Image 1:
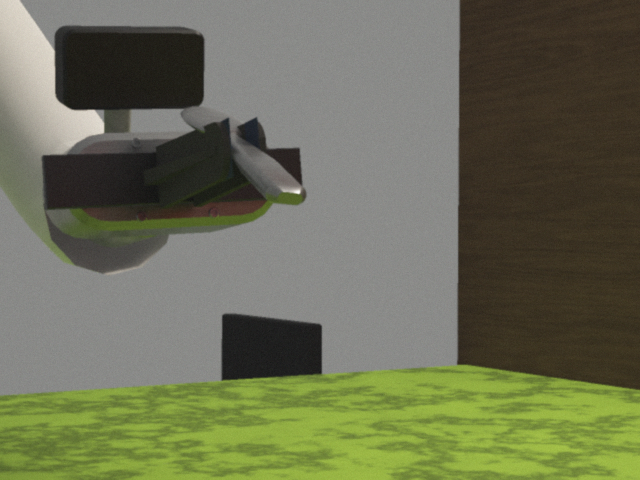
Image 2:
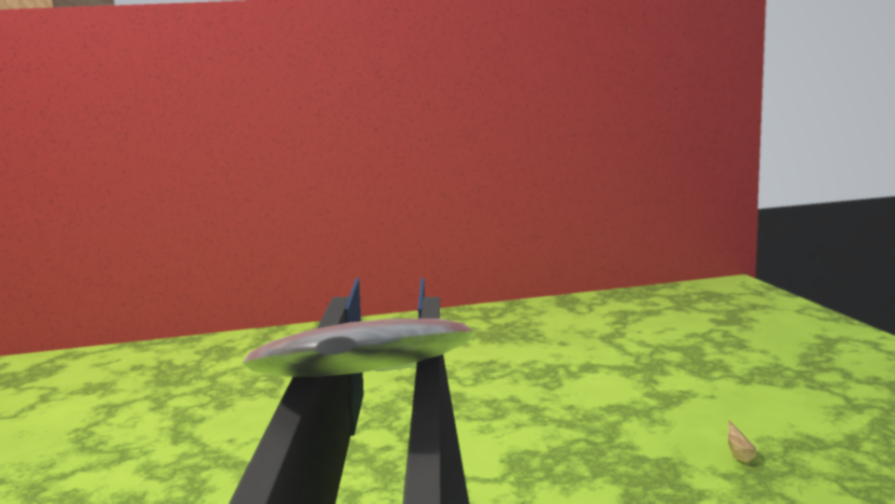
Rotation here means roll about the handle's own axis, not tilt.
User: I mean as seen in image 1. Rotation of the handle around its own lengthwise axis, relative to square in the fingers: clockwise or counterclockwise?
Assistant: Clockwise
